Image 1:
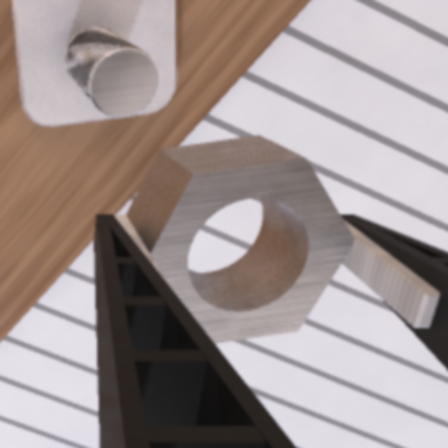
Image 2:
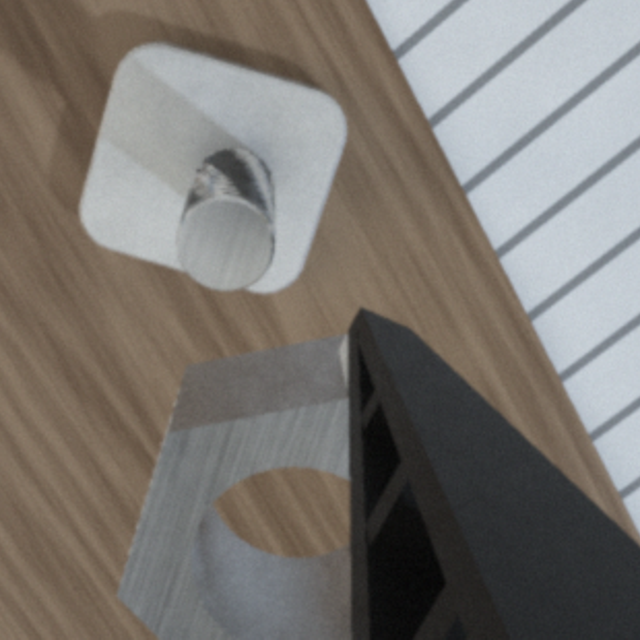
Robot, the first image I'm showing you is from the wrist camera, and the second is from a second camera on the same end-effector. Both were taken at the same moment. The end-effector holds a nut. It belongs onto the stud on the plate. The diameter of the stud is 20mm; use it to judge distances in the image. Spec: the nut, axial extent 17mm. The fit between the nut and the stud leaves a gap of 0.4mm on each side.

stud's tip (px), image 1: [124, 83]
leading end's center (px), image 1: [208, 222]
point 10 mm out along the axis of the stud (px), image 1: [132, 91]
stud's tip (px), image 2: [225, 245]
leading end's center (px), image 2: [295, 476]
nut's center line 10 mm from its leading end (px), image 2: [296, 524]
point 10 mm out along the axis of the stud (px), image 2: [222, 263]
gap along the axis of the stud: 0.071 m
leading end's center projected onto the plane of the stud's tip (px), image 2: [284, 266]
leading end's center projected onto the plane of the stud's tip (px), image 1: [123, 126]

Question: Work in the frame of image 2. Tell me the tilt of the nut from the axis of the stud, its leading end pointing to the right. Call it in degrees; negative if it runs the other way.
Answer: +1

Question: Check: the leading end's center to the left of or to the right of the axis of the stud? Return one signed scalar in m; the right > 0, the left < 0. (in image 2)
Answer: +0.012

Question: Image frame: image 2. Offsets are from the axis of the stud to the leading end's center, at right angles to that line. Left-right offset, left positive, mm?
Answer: -12 mm

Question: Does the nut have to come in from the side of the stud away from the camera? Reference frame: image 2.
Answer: Yes

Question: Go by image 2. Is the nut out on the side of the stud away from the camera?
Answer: Yes

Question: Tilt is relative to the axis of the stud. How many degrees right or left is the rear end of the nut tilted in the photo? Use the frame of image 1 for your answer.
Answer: 3° right.

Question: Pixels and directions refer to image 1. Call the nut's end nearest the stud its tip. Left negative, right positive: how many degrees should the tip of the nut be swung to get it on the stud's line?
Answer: 3°
